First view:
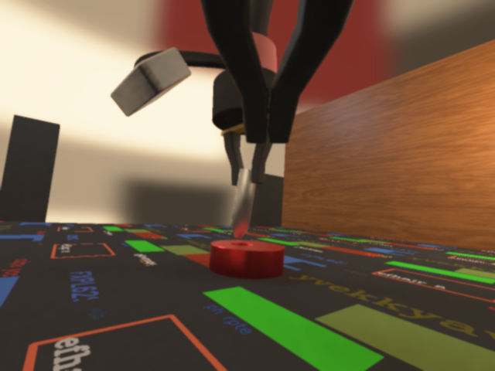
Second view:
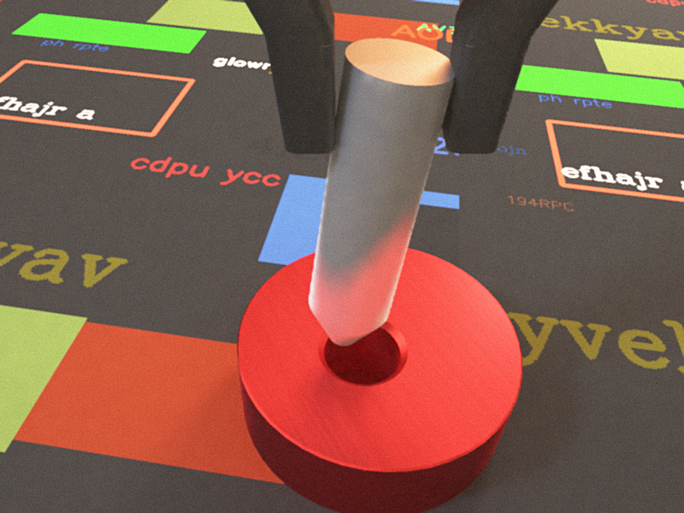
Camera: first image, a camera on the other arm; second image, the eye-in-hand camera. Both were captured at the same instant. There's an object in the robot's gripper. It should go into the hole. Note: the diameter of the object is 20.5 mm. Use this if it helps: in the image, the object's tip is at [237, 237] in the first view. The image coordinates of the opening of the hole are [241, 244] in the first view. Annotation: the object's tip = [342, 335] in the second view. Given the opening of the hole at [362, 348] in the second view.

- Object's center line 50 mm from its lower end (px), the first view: [245, 192]
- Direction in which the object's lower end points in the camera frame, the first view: [-0.16, 0.98, -0.08]
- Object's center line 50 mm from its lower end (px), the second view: [376, 176]
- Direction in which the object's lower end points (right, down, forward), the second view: [-0.14, 0.75, 0.64]
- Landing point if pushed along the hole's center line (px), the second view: [341, 350]
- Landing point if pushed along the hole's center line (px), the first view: [237, 243]
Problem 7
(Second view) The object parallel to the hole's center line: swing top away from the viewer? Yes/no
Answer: No
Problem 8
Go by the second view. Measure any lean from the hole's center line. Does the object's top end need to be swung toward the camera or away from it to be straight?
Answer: The top end needs to be swung toward the camera.
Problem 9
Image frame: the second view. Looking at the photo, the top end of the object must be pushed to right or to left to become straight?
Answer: left
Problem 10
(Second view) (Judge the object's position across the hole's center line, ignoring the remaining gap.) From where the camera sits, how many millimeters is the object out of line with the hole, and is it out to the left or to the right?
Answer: 5.7 mm, to the left
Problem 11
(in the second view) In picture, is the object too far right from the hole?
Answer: No
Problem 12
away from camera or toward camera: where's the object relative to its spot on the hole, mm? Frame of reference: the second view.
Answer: toward camera, 1.4 mm
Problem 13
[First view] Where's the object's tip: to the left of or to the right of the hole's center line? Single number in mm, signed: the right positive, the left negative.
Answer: -4.7
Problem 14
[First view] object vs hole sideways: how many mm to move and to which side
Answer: 4.7 mm, right
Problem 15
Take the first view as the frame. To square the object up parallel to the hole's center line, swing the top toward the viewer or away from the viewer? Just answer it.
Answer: Away
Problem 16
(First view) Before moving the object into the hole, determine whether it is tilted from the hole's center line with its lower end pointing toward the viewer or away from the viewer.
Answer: Away
